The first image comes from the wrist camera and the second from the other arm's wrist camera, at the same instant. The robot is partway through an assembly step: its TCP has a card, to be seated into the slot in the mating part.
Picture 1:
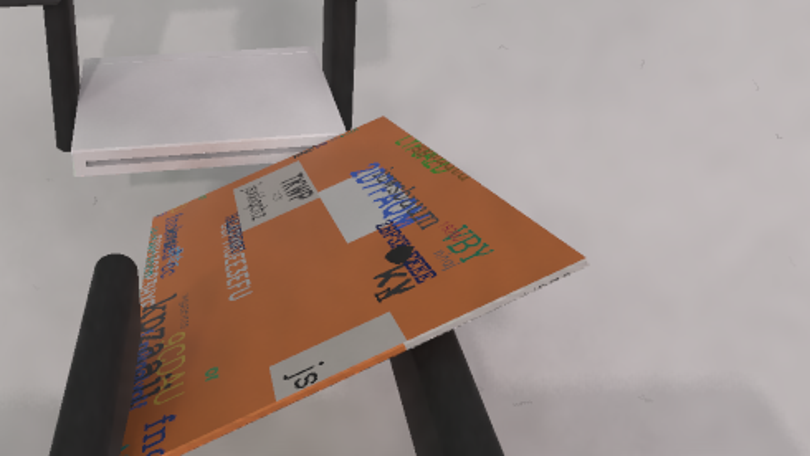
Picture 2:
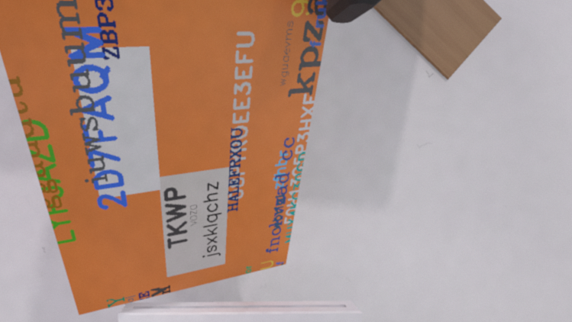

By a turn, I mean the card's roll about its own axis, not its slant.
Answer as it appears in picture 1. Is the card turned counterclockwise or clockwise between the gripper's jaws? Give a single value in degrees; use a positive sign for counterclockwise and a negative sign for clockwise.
22
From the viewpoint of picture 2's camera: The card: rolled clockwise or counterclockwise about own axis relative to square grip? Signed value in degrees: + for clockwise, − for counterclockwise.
-22
